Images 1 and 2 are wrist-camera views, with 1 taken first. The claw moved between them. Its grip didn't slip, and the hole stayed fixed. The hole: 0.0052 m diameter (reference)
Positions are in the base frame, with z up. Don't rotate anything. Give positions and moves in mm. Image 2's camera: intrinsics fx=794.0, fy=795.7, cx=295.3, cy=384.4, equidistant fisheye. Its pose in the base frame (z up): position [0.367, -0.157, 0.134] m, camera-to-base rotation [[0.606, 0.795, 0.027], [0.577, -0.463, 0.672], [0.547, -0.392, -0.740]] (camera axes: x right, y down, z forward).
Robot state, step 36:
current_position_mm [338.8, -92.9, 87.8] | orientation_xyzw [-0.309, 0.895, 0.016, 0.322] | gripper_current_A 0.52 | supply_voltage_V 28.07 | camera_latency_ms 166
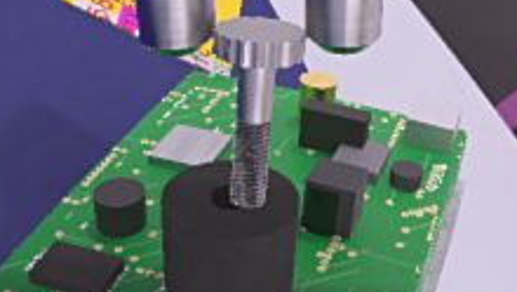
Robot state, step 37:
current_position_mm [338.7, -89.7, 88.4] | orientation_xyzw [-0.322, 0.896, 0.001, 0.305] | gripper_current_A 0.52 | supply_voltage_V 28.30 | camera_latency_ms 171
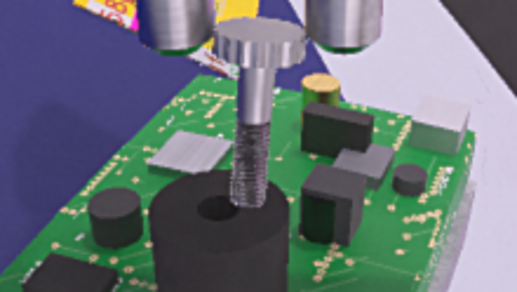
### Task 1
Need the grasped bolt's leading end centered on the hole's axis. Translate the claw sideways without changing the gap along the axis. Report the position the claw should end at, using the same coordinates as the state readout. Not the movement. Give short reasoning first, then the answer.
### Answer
Now at [338.7, -89.7, 88.4]
Move by [-3.7, -0.1, -2.4]
x: 338.7 - 3.7 = 335.0
y: -89.7 - 0.1 = -89.8
z: 88.4 - 2.4 = 86.0
Answer: [335.0, -89.8, 86.0]
